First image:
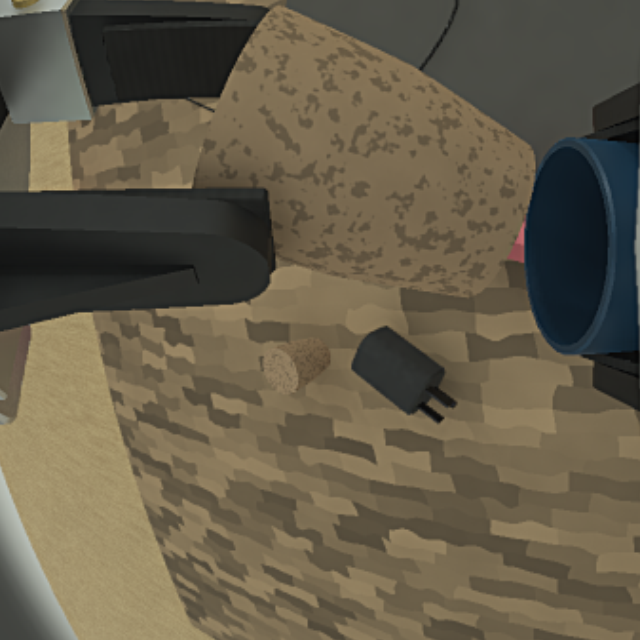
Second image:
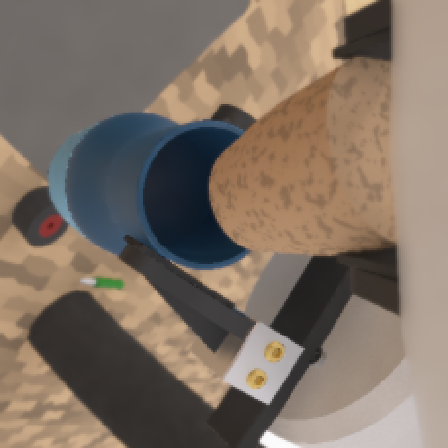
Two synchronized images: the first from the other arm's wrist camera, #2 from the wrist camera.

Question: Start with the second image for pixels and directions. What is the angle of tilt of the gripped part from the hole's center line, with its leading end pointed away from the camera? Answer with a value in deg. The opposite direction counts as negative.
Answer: -11.6

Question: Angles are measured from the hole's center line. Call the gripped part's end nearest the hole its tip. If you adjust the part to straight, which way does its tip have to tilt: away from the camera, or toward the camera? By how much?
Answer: Away from the camera, 11.6 degrees

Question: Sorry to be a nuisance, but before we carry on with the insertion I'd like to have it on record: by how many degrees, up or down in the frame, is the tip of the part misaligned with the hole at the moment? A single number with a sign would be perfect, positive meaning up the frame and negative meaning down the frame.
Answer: -15.9°

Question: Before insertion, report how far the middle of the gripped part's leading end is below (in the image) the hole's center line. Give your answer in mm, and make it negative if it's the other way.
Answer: -1

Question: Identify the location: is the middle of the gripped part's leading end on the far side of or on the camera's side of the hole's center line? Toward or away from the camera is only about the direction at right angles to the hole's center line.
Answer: far side
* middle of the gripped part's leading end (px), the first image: (493, 219)
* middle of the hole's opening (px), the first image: (560, 246)
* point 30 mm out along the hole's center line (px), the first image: (360, 244)
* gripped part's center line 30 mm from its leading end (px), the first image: (285, 137)
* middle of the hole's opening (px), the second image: (209, 195)
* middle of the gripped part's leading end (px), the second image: (256, 195)
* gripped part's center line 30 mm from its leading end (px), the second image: (365, 157)
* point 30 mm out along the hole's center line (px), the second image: (270, 204)
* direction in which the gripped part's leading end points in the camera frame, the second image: [-0.54, 0.26, 0.80]
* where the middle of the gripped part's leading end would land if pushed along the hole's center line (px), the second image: (233, 193)
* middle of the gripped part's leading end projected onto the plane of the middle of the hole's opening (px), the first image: (573, 221)

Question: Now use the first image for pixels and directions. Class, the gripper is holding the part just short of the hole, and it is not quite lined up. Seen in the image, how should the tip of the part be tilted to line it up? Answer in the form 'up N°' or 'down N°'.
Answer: up 19.5°

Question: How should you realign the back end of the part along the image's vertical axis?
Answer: Tilt it down

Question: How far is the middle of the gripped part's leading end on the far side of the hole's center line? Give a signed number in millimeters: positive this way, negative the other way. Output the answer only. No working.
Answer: -4
